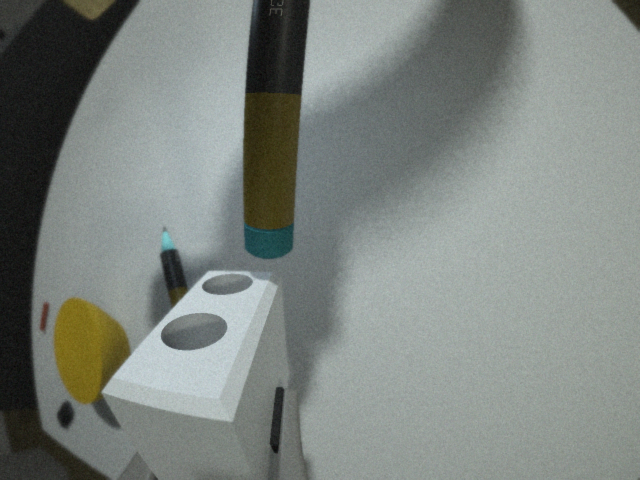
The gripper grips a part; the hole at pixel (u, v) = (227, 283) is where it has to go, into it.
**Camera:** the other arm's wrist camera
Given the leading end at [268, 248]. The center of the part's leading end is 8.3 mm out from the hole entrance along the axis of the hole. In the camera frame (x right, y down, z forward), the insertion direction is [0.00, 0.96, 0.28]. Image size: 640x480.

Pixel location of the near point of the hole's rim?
[226, 294]

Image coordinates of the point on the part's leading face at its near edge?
[271, 259]

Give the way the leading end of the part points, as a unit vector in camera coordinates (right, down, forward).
[-0.08, 0.89, 0.44]

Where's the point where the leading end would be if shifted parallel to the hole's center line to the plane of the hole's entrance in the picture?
[270, 275]

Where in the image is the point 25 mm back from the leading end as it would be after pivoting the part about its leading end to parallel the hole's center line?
[265, 161]

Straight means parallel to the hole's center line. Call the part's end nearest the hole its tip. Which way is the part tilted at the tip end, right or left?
Left

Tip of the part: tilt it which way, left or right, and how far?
1.7° to the right

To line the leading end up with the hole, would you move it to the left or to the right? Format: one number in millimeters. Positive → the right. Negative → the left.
-12.9

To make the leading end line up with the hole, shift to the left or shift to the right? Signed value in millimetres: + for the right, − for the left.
-12.9

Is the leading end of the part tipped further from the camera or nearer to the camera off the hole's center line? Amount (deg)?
11.3° further

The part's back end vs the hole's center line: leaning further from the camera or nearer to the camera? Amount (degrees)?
11.3° nearer

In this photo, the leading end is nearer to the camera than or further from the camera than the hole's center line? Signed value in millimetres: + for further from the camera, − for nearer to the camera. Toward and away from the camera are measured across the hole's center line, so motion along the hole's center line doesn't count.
3.2

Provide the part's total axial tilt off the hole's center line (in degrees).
11.4
